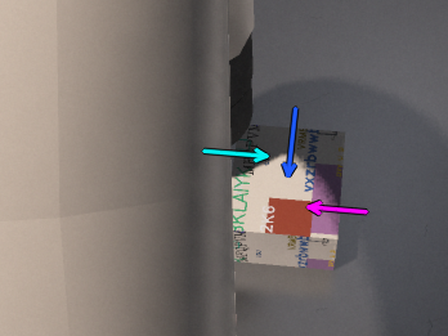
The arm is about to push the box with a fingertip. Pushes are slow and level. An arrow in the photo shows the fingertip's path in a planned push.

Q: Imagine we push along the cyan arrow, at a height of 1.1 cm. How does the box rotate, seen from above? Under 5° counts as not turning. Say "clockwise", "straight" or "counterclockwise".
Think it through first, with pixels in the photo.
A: The push goes from (204, 151) to (266, 156).
In the photo, it goes mostly right.
The center of mass is at (285, 196). Projected to the push's height, it's at (285, 204).
The push's line passes above the center of mass.
Pushing right, above the center of mass, turns it clockwise.
Answer: clockwise
